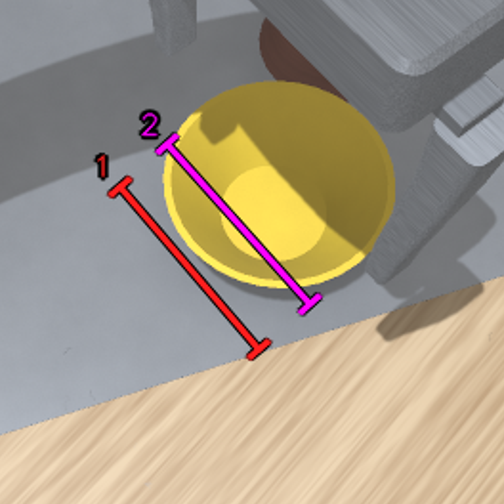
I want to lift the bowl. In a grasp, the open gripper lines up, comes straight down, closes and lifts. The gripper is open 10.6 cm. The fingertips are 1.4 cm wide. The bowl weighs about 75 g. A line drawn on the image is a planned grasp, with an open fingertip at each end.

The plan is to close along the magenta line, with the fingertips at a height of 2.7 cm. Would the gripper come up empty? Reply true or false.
false
